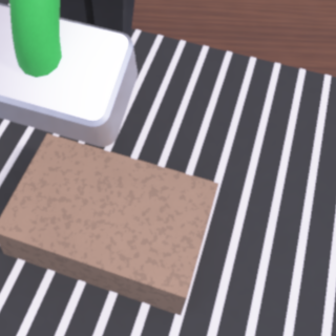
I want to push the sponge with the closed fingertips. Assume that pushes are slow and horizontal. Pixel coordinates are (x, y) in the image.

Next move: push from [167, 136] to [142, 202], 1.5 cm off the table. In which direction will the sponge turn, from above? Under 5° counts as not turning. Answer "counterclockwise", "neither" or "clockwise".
clockwise
